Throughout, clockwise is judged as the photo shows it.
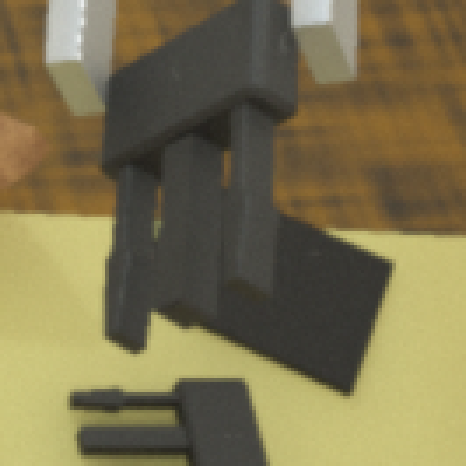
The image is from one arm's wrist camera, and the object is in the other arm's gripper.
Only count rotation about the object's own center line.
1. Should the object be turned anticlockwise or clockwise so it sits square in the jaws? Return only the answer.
Clockwise

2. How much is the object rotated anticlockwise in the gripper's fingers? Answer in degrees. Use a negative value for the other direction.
29
